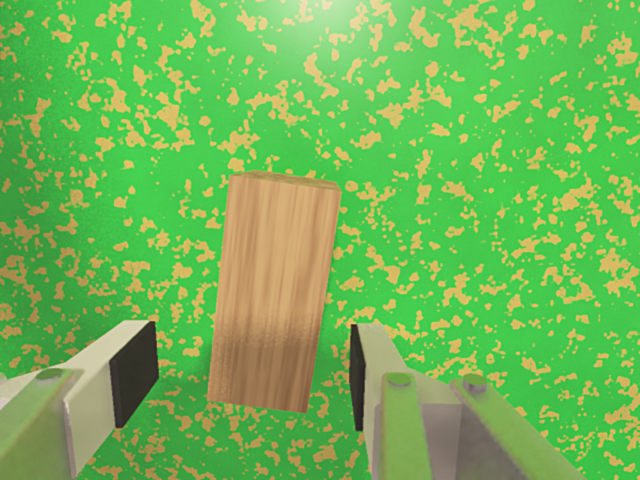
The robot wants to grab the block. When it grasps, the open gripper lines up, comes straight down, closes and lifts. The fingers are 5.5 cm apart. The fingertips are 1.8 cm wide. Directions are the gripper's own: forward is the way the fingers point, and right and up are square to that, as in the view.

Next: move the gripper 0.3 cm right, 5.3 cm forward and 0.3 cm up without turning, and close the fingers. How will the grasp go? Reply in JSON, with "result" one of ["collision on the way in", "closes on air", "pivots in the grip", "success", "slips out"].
{"result": "success"}
